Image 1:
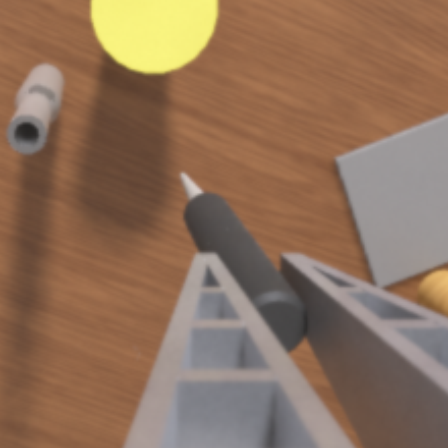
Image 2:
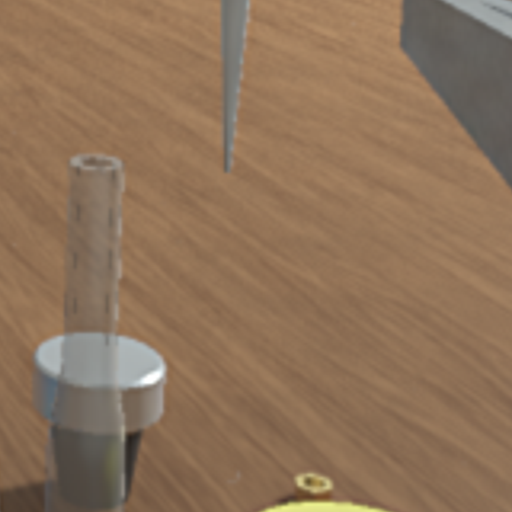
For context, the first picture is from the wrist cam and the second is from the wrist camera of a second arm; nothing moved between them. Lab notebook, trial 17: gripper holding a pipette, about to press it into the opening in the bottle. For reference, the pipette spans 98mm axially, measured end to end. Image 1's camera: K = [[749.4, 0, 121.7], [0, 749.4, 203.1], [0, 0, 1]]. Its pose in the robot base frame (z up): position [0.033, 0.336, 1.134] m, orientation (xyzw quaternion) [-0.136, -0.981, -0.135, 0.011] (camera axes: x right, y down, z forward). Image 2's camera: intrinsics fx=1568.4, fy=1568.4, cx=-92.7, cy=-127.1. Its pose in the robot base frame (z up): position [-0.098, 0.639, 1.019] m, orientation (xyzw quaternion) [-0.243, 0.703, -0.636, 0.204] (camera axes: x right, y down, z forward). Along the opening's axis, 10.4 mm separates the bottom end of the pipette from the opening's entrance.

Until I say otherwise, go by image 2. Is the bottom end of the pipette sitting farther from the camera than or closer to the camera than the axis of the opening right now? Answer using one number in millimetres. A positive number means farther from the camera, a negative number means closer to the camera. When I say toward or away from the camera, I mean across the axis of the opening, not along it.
-36
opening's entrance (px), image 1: [26, 134]
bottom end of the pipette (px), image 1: [182, 175]
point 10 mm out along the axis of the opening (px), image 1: [24, 140]
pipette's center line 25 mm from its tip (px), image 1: [196, 198]
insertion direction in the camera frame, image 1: [-0.06, -0.26, 0.96]
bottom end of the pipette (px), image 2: [226, 171]
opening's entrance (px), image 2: [96, 162]
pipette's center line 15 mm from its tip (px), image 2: [230, 89]
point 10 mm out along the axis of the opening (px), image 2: [97, 114]
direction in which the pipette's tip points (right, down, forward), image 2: [-0.02, 0.99, 0.11]
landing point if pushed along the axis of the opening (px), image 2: [224, 228]
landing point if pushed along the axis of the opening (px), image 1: [177, 166]
